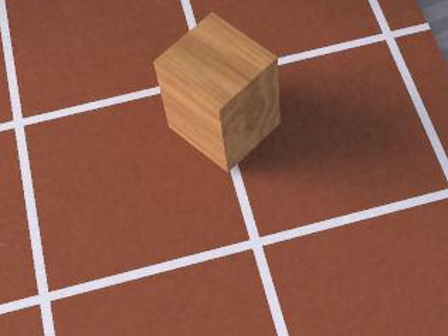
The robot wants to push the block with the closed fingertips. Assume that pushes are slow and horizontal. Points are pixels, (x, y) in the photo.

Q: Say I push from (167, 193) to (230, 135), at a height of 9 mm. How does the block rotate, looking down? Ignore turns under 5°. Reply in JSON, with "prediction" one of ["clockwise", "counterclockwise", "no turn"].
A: {"prediction": "counterclockwise"}
